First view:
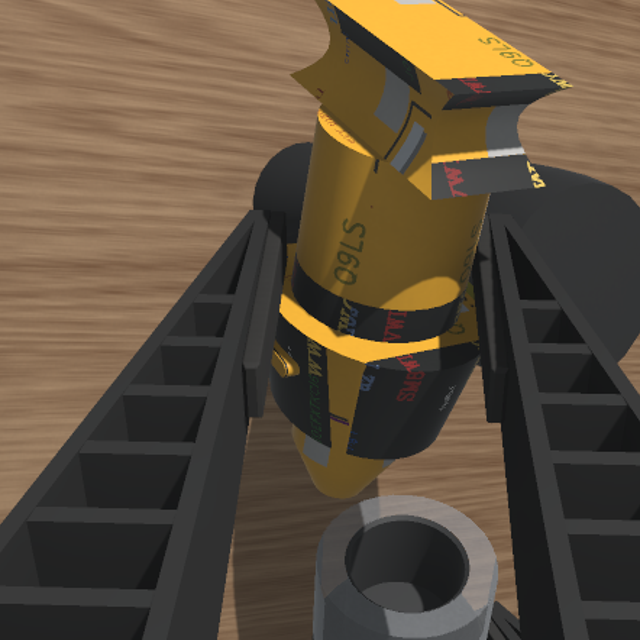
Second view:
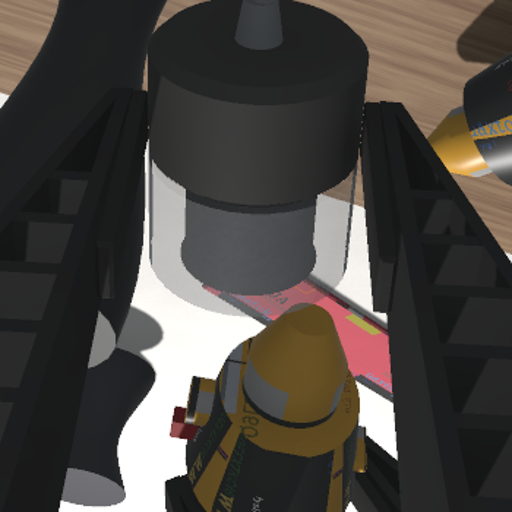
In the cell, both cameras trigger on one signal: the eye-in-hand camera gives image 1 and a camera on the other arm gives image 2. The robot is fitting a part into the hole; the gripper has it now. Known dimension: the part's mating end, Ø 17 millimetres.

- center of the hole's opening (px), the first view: (407, 561)
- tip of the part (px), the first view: (337, 481)
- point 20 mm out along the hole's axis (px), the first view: (417, 476)
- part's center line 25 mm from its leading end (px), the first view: (364, 351)
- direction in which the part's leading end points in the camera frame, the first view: [-0.16, 0.84, 0.52]
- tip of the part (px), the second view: (310, 319)
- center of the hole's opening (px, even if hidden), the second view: (248, 252)
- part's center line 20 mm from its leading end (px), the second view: (286, 403)
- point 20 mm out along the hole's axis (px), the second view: (243, 350)
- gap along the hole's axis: 18 mm
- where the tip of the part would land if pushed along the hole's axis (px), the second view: (317, 232)
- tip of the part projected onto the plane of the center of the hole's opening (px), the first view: (333, 556)

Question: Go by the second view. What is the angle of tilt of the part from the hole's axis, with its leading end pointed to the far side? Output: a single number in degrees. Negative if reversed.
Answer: -1

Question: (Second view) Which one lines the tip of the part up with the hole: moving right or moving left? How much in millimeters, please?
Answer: 10 mm left

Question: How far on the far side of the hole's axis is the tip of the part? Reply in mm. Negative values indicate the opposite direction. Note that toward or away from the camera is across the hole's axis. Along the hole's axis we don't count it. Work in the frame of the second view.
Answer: 6

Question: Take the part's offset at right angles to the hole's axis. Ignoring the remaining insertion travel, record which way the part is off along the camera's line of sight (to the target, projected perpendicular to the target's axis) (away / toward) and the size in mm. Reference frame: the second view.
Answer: Away, 6 mm

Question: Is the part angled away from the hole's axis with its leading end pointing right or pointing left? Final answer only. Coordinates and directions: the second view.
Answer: right

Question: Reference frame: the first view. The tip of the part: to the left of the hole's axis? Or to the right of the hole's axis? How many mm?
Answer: 12 mm left

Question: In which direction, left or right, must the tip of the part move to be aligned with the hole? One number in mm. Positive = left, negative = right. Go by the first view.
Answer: -12
